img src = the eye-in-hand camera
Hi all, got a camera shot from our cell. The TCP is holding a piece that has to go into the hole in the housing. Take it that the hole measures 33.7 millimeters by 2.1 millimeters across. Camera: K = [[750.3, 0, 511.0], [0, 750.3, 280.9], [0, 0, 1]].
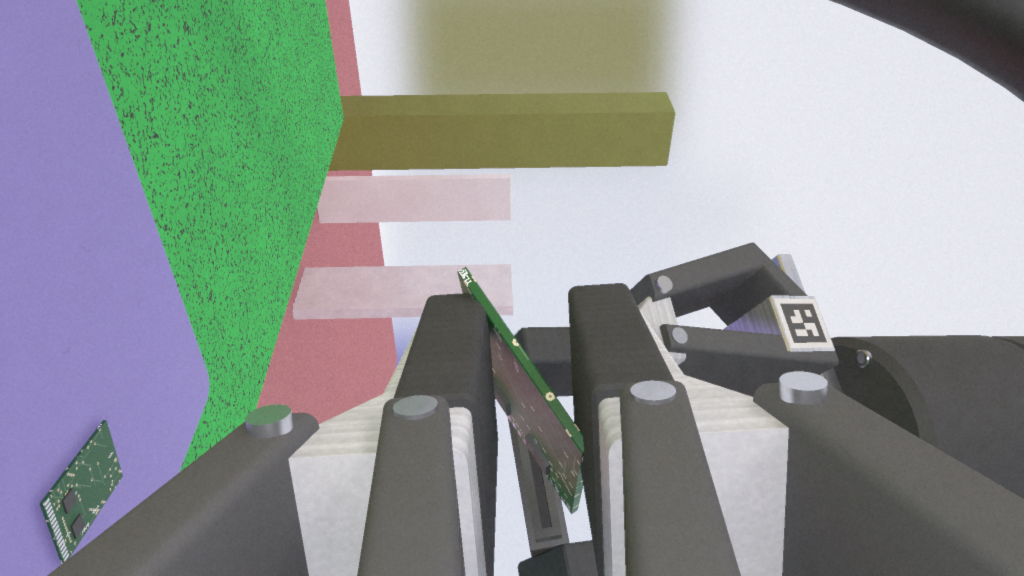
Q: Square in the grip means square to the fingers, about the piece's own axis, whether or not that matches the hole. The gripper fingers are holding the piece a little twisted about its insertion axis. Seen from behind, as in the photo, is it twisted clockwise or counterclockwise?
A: Counterclockwise
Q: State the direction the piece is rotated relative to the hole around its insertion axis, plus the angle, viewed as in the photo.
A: counterclockwise, 23°
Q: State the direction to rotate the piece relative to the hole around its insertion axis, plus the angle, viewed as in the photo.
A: clockwise, 23°
